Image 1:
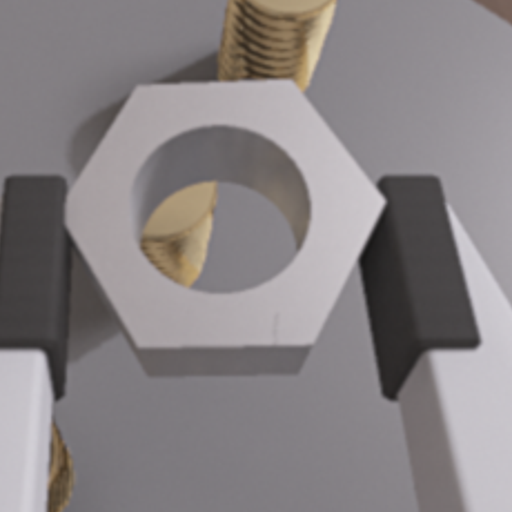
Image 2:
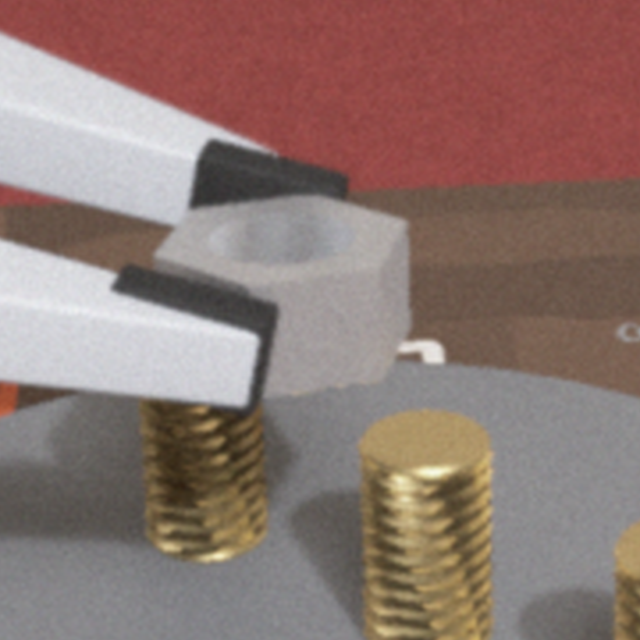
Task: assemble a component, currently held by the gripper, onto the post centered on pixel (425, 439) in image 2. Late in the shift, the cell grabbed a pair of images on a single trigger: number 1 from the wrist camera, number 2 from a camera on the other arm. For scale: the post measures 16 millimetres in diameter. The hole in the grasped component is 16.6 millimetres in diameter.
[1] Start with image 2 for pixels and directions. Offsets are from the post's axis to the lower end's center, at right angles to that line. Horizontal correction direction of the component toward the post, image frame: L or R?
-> R
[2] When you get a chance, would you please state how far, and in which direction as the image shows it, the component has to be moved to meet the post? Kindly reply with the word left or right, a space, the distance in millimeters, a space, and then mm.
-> right 15.6 mm
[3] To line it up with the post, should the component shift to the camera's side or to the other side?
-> the other side
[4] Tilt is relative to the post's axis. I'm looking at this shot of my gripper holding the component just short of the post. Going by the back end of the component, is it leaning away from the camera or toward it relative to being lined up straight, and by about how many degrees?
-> Away from the camera, 4°
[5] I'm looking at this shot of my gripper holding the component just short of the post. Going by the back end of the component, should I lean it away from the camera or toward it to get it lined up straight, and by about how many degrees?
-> Toward the camera, 4°
